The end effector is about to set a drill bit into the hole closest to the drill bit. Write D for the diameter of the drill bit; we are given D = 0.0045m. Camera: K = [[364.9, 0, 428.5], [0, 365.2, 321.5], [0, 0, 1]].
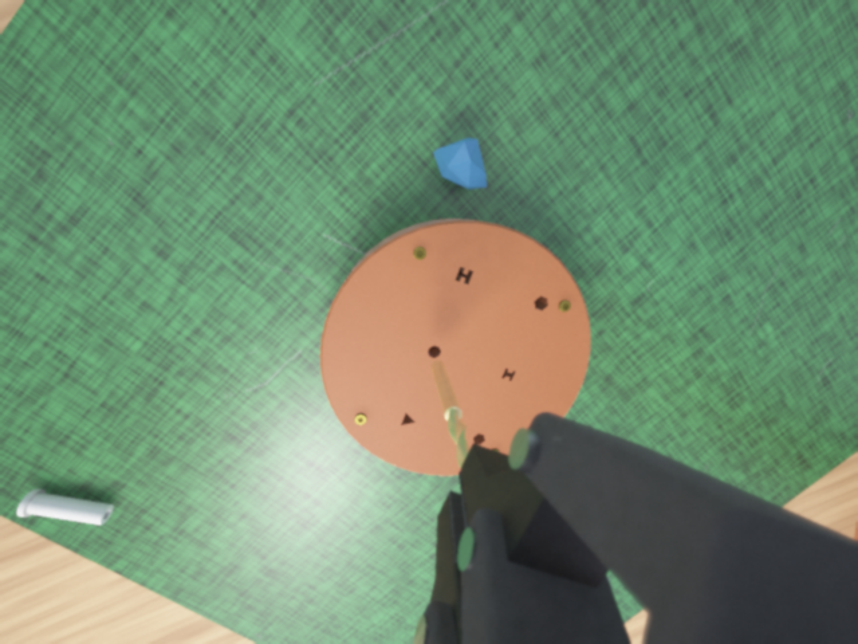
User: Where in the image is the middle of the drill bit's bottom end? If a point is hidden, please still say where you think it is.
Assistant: [437, 366]
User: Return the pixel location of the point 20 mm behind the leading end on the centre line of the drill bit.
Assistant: [447, 395]
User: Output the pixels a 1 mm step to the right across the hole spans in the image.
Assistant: 2.8
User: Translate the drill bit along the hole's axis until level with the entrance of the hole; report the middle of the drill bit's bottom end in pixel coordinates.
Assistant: [433, 353]
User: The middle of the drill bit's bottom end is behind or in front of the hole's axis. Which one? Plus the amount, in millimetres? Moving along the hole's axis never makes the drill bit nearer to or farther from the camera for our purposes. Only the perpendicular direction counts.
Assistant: 0.6 mm behind
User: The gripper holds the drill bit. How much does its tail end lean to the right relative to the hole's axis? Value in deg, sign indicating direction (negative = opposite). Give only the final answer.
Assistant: 0
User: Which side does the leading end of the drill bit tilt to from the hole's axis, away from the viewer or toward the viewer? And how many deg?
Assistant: 0°
